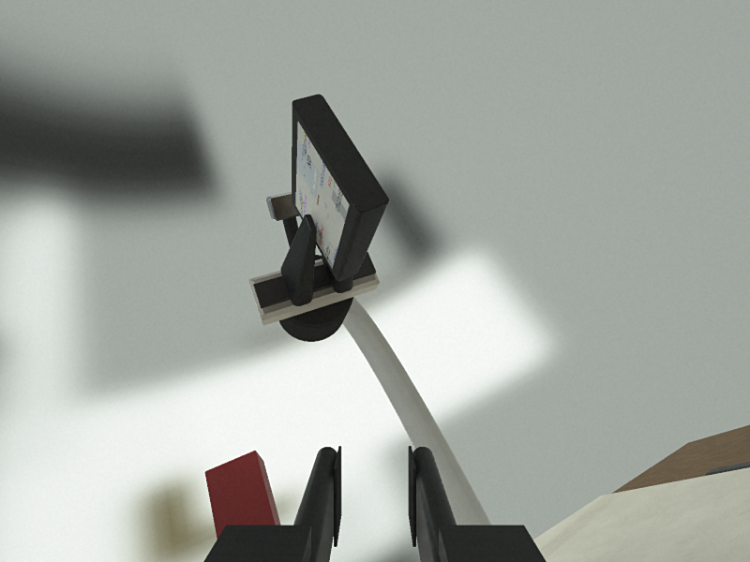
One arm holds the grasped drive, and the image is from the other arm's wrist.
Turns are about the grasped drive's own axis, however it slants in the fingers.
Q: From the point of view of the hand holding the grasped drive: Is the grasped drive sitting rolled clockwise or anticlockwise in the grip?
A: Clockwise
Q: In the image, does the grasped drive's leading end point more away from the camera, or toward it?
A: Toward
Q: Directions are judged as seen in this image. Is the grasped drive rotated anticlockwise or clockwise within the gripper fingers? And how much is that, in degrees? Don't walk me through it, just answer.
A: Anticlockwise, 8 degrees
